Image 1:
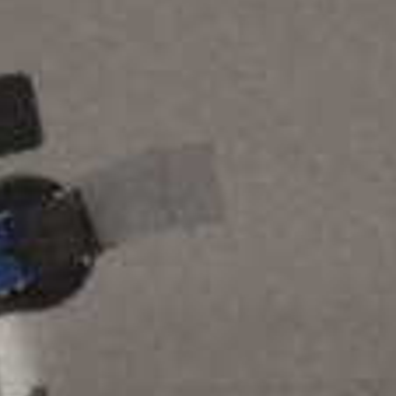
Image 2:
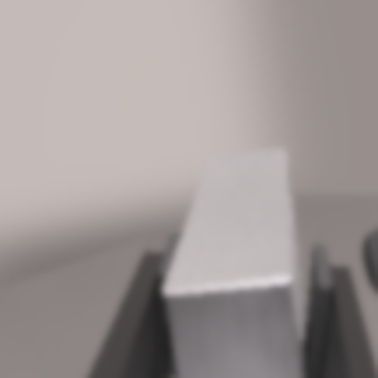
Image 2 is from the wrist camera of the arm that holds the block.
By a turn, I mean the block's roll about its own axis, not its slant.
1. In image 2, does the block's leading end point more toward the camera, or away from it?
away

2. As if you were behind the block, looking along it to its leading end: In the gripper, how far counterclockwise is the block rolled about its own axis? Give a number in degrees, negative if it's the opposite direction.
11.1
